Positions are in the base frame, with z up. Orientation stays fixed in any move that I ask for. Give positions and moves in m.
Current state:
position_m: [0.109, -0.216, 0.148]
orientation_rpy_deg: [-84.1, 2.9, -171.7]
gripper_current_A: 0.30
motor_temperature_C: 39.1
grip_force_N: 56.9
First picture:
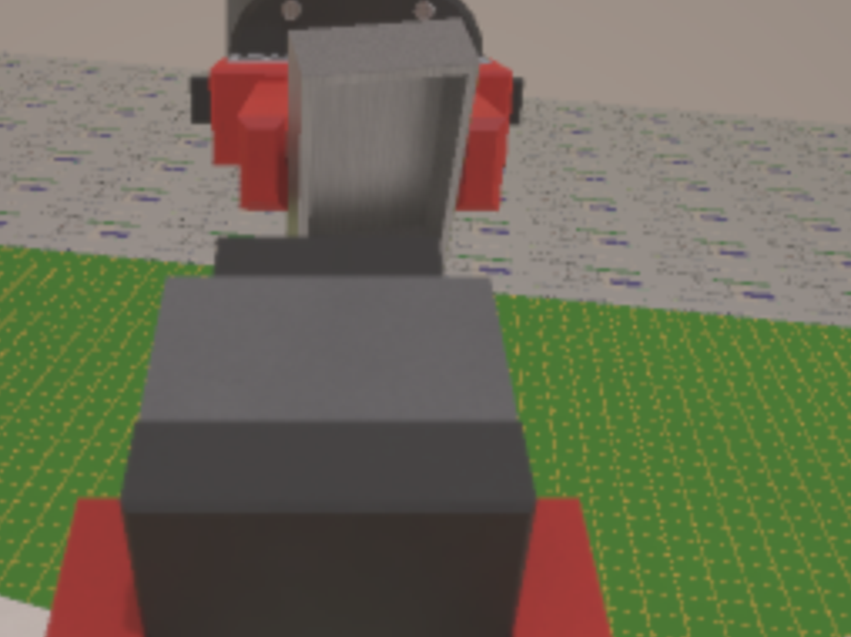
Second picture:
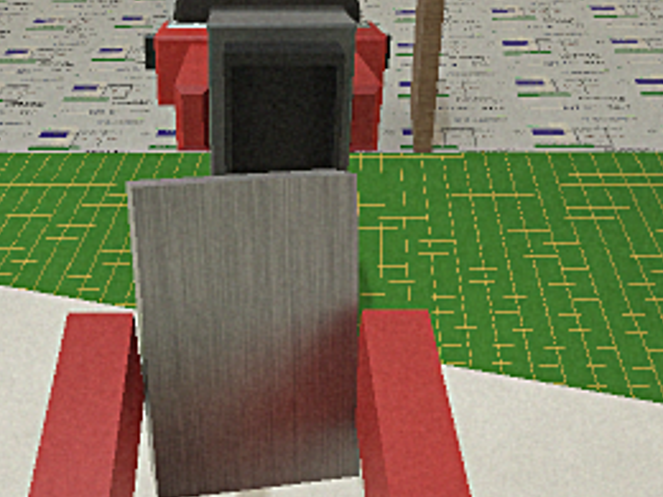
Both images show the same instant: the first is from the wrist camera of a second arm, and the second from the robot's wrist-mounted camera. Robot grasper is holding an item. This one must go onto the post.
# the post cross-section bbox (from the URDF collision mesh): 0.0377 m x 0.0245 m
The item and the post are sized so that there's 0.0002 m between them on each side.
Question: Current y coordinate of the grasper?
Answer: -0.216 m
